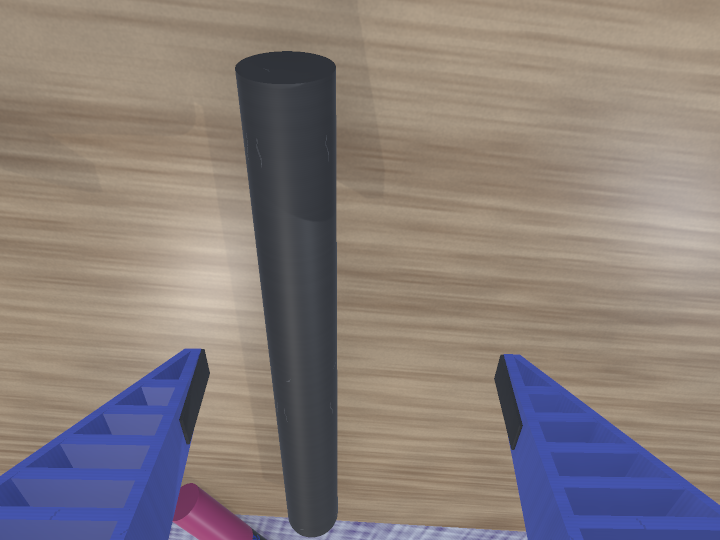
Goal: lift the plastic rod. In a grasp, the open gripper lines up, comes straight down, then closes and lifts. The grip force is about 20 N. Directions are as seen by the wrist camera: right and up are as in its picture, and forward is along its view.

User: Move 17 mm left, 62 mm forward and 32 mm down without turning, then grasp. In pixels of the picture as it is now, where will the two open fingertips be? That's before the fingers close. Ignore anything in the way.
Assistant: (208, 422) and (402, 426)

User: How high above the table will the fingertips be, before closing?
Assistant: 11 mm

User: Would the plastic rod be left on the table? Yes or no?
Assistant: No
